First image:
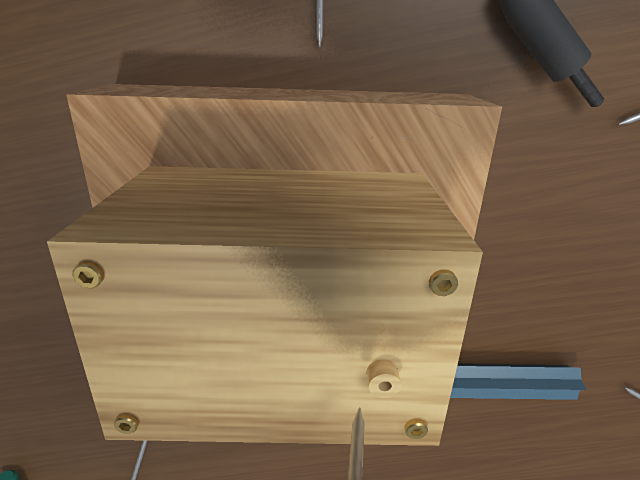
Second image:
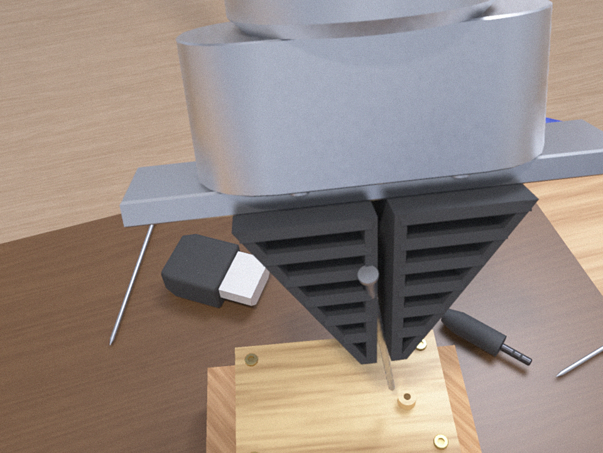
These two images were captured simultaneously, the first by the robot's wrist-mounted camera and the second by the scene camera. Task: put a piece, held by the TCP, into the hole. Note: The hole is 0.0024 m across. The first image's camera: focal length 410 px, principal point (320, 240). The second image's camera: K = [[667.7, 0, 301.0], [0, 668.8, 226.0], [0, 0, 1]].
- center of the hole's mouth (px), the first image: (385, 386)
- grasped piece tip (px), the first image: (359, 407)
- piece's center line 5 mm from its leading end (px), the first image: (357, 435)
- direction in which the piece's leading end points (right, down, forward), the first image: [0.14, -0.52, 0.84]
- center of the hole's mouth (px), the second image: (407, 396)
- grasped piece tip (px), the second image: (392, 390)
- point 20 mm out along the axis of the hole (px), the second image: (411, 366)
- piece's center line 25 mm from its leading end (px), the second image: (386, 360)
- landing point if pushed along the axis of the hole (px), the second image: (391, 397)
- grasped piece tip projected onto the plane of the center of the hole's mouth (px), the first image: (357, 385)
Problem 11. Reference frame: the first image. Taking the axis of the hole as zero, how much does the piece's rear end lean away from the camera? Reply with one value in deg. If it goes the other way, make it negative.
5
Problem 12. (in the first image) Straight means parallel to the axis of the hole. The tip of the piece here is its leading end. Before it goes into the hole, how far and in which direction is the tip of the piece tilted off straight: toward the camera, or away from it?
5° toward the camera
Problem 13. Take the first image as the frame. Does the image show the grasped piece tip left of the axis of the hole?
yes
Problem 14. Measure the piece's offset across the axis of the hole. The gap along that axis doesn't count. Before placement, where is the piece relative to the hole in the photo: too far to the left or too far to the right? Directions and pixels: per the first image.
It's too far to the left.
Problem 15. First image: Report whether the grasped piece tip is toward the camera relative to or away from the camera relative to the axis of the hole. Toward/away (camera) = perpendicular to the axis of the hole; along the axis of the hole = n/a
toward
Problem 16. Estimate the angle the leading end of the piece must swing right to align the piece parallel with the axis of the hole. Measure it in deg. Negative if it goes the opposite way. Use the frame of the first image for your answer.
-9
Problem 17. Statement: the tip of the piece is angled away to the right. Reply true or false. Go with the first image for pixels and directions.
true
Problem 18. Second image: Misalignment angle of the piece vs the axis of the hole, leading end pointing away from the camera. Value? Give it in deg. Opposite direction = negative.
8
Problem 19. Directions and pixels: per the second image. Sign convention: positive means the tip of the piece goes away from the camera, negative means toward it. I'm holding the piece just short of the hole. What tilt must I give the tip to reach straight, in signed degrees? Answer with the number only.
-8
